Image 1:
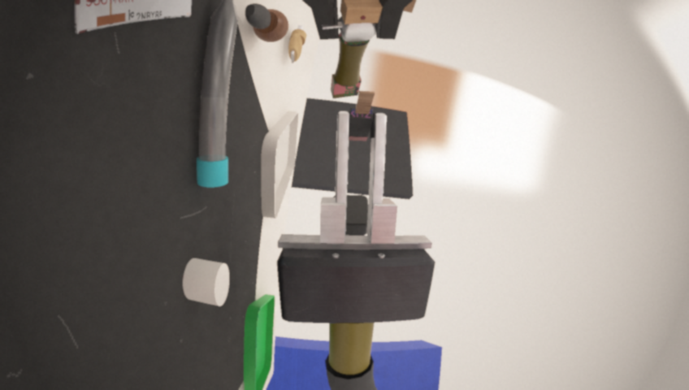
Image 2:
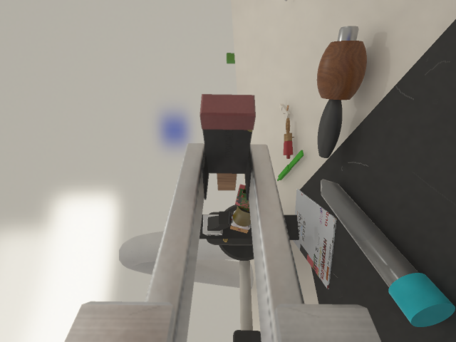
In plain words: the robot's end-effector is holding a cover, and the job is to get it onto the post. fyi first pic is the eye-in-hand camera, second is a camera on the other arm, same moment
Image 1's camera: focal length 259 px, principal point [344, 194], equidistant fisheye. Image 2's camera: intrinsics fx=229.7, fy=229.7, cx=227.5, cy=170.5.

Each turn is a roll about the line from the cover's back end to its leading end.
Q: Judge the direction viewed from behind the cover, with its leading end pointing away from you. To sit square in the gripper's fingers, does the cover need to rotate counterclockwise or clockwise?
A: clockwise
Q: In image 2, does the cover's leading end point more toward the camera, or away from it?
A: toward
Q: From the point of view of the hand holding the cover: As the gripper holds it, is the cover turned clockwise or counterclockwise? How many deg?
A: 13° counterclockwise
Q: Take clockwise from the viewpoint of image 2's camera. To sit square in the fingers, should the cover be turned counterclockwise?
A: yes
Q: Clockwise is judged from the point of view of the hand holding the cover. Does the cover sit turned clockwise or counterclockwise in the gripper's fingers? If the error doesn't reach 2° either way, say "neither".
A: counterclockwise
